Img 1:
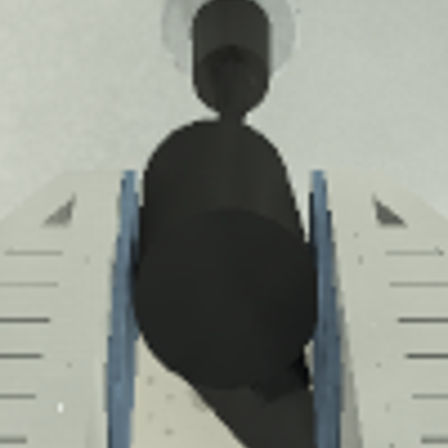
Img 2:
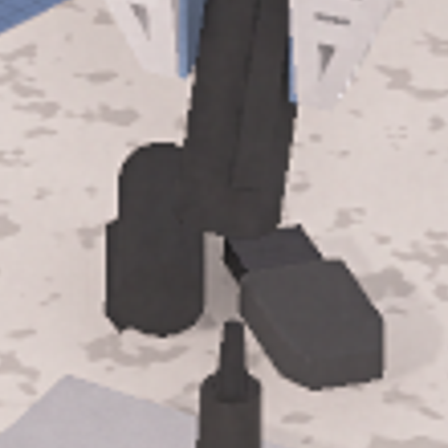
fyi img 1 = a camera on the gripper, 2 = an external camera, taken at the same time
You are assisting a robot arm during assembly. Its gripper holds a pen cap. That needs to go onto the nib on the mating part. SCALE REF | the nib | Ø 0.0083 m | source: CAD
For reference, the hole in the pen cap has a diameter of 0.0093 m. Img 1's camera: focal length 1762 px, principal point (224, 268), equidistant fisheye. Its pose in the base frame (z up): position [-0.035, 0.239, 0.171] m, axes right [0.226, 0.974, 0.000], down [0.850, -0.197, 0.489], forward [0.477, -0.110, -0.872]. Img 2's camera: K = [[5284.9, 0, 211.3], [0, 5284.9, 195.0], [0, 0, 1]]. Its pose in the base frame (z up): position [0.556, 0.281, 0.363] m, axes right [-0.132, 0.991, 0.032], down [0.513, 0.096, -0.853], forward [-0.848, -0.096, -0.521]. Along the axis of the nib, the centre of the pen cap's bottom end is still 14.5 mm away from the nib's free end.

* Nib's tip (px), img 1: (231, 118)
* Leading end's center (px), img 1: (215, 190)
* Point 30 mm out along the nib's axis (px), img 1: (233, 279)
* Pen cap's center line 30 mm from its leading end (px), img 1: (225, 287)
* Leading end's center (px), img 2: (226, 220)
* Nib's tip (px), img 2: (233, 325)
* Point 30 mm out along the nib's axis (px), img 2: (242, 108)
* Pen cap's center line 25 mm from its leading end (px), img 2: (256, 18)
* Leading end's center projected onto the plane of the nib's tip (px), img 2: (222, 323)
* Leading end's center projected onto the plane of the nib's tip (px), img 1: (216, 119)

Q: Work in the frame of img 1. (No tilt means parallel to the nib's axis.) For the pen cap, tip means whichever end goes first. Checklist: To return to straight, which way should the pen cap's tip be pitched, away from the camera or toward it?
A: The tip should be pitched 14° toward the camera.

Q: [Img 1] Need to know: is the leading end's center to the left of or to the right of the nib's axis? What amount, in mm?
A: Left, 1.4 mm

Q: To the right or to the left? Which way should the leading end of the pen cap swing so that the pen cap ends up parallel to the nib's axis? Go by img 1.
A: Right

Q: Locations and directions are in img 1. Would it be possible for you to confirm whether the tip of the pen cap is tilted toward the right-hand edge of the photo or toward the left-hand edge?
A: It is tilted toward the left-hand edge.
